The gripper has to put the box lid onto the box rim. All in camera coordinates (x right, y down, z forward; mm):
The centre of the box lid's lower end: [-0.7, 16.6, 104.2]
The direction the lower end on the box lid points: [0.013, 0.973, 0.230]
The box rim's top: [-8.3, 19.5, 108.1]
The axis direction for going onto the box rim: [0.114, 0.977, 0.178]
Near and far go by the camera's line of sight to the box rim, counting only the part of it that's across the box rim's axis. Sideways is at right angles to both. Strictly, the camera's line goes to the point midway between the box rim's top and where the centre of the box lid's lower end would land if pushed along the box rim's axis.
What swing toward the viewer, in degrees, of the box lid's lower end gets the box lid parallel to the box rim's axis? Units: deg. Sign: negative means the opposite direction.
3
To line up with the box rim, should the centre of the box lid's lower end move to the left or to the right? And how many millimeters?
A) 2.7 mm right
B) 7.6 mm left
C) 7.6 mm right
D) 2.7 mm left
B
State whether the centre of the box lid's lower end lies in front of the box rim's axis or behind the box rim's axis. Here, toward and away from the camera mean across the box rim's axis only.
In front
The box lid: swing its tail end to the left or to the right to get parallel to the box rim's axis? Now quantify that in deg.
6 degrees left
